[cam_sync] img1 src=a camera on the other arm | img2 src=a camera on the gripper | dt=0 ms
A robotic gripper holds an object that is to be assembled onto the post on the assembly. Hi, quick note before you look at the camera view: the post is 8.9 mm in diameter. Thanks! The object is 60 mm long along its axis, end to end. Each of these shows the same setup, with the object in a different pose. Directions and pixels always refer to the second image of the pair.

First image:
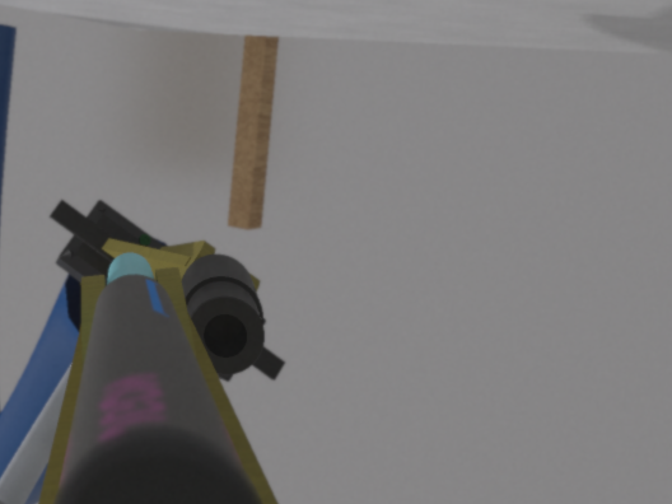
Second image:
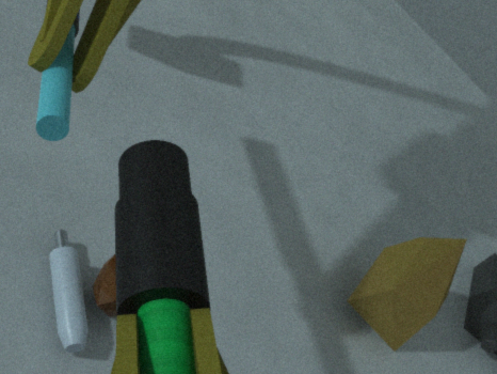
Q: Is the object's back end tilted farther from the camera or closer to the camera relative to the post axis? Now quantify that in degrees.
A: farther, 8 degrees

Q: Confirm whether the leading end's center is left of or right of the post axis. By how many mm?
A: right, 26.1 mm
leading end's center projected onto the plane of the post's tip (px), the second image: [149, 121]

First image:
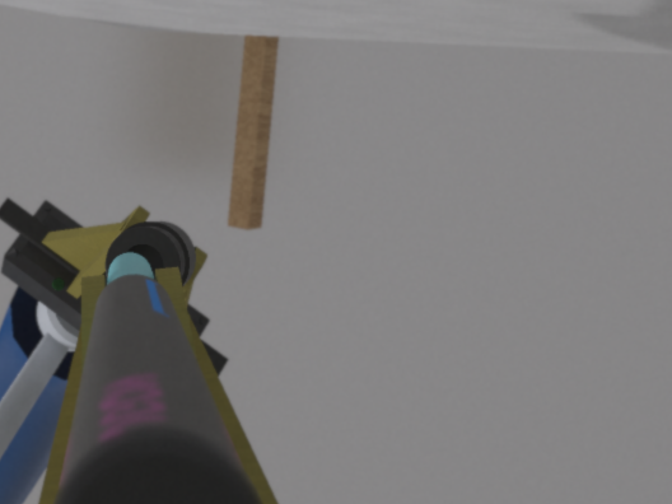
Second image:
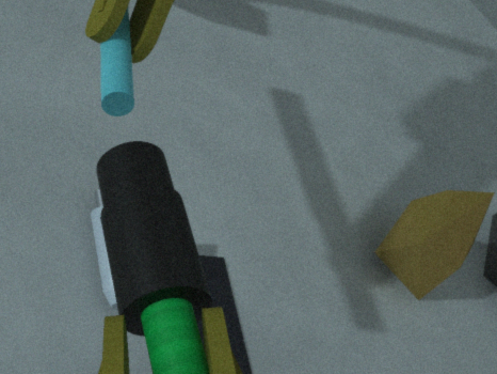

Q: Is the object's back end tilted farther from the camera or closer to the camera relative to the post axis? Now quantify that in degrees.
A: farther, 2 degrees

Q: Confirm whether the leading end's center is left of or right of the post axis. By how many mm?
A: right, 2.7 mm
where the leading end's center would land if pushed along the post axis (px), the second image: [127, 108]

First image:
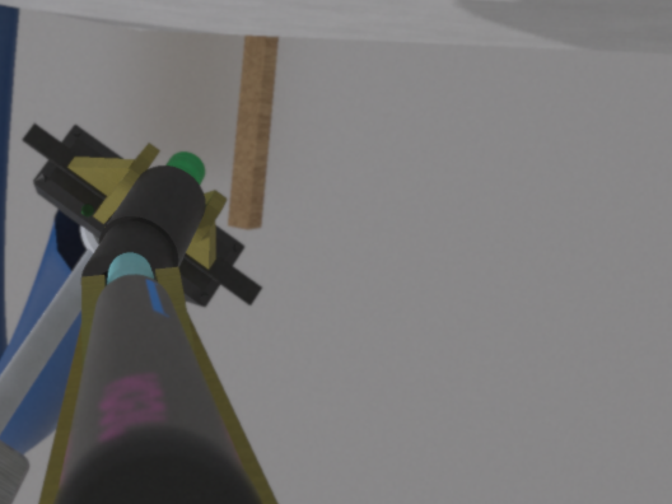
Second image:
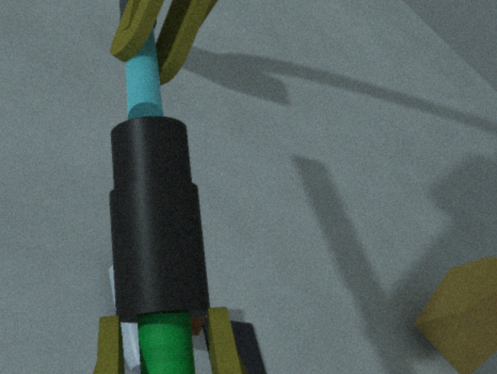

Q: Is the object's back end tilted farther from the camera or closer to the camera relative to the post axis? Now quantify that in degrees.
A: farther, 34 degrees

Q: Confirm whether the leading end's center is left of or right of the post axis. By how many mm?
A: right, 0.5 mm
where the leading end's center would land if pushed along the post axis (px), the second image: [146, 99]

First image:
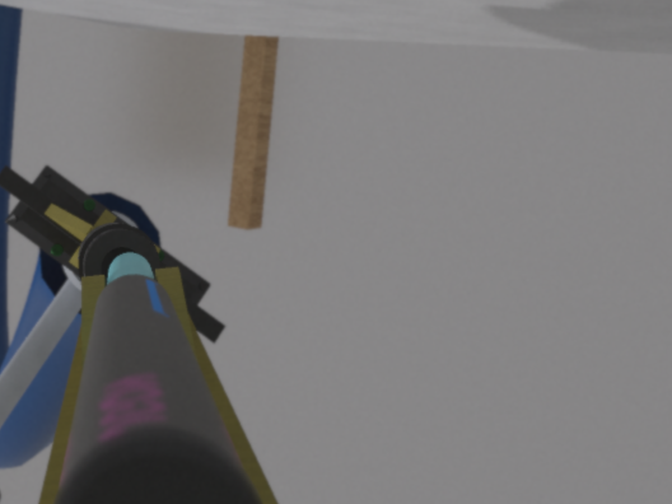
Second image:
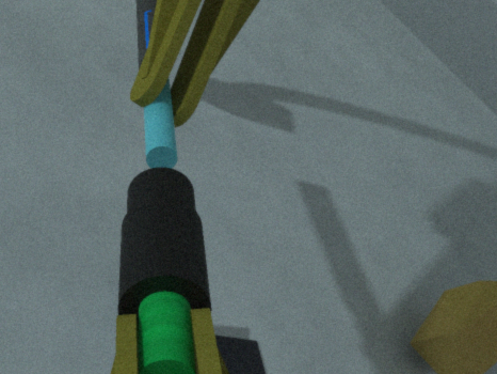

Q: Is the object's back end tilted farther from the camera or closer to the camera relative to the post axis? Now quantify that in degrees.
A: closer, 3 degrees

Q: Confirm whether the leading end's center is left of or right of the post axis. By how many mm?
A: left, 1.0 mm
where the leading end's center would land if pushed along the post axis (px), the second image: [158, 155]

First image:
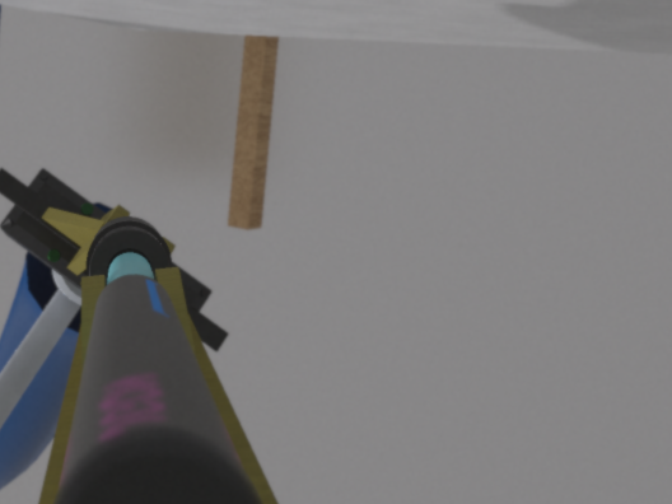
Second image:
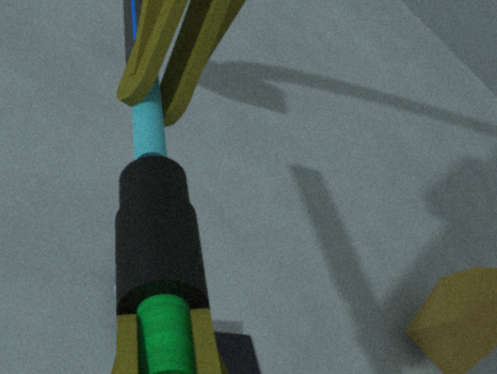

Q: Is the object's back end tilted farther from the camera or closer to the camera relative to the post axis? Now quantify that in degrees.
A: 0 degrees

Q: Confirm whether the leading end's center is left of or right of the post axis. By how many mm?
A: 0.0 mm
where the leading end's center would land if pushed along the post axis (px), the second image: [151, 165]
